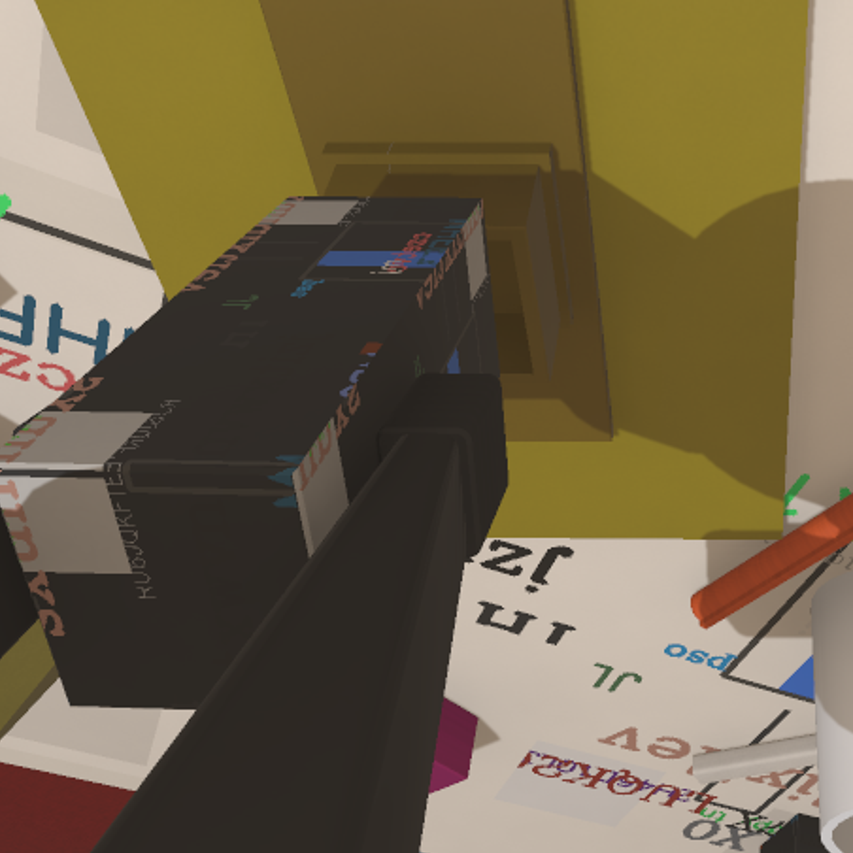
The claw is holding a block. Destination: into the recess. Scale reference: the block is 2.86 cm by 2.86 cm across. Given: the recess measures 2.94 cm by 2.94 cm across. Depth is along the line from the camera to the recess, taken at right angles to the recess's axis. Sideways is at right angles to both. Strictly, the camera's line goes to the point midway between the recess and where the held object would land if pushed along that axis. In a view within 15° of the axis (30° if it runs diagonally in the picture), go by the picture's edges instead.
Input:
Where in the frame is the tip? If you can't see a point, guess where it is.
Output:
[399, 287]

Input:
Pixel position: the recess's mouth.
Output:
[437, 310]

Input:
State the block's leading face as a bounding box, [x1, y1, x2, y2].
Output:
[294, 198, 497, 371]

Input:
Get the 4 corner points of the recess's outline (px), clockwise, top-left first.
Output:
[330, 240], [511, 240], [533, 374], [371, 373]

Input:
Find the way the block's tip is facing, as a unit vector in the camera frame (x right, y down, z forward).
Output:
[0.05, -0.50, 0.87]

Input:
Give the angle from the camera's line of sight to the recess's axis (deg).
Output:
42.3°

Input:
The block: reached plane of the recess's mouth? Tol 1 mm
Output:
No

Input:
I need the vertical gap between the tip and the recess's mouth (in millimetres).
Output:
15 mm

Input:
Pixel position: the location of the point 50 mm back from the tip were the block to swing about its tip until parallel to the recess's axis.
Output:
[320, 544]

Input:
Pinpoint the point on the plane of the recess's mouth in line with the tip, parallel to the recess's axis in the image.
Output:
[417, 228]

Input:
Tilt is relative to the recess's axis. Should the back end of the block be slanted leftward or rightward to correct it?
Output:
It should be slanted rightward.

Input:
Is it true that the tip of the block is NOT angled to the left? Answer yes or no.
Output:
yes

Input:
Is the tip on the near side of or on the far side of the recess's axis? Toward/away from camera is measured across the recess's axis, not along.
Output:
Near side

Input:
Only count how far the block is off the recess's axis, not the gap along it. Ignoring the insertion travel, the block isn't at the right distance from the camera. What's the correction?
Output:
Move it farther from the camera.

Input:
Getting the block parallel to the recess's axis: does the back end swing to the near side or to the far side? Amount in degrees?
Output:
Far side, 16.1°

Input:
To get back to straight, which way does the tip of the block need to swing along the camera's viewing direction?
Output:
Toward the camera
